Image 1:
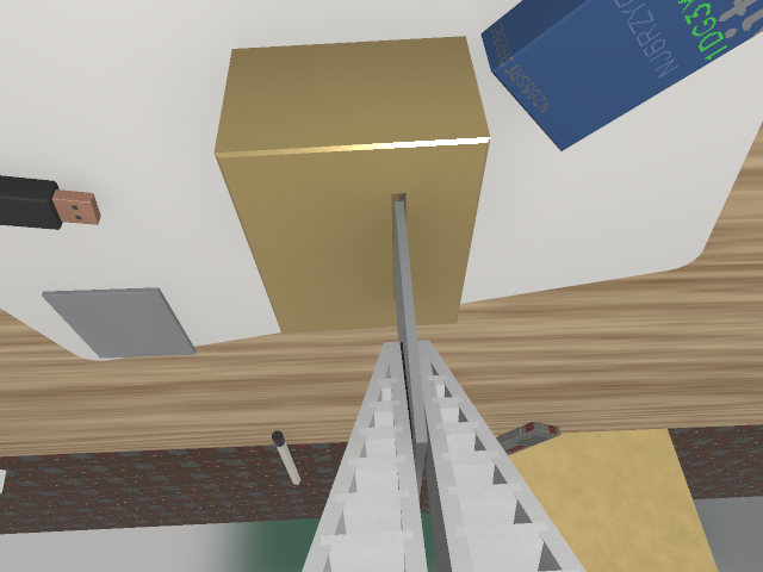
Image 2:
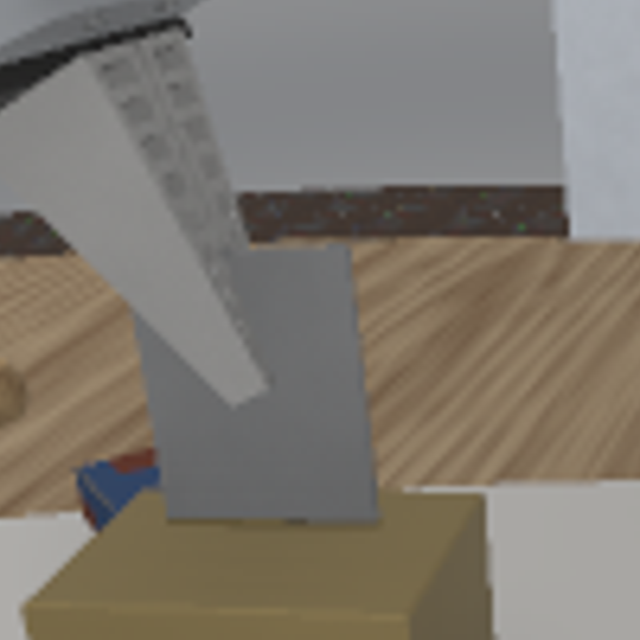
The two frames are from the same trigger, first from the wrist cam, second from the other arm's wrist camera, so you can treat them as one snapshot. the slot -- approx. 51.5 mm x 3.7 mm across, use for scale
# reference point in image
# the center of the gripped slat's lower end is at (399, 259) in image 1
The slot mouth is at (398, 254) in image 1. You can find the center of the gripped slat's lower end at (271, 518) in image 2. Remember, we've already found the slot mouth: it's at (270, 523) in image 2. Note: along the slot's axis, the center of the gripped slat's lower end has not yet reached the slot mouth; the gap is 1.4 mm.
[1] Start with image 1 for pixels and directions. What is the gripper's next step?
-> It's lined up and straight, so push it straight in.
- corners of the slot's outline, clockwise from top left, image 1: (391, 193), (406, 193), (404, 301), (393, 301)
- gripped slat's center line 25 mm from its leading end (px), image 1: (405, 334)
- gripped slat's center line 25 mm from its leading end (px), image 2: (256, 413)
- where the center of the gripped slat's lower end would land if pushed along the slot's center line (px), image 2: (272, 523)
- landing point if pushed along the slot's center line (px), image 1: (398, 255)
